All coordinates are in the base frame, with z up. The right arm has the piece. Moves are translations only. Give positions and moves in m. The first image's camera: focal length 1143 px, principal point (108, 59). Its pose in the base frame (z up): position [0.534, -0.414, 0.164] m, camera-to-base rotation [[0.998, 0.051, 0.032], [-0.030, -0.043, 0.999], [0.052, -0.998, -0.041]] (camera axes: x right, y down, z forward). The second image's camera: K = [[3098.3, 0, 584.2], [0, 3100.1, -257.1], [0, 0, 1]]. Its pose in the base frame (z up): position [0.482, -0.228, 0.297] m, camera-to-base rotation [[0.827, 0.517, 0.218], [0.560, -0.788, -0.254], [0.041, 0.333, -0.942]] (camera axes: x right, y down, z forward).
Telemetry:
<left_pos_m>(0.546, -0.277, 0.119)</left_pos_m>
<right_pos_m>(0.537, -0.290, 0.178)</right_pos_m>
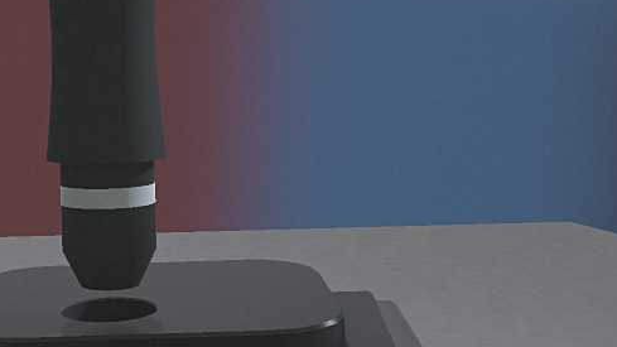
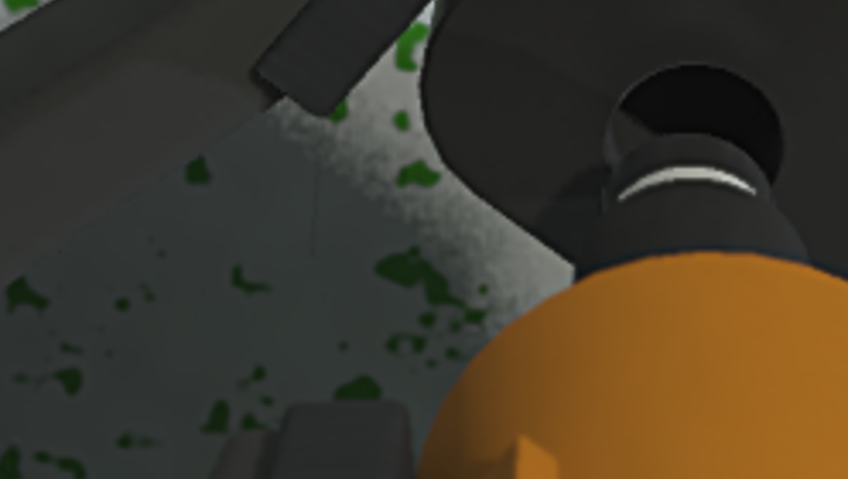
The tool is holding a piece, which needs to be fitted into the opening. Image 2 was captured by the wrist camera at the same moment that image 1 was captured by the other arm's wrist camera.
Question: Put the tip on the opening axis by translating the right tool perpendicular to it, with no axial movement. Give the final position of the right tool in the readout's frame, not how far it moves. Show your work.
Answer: Now at (0.537, -0.290, 0.178)
Move by (0.000, 0.001, 0.000)
x: 0.537 + 0.000 = 0.537
y: -0.290 + 0.001 = -0.289
z: 0.178 + 0.000 = 0.178
Final answer: (0.537, -0.289, 0.178)
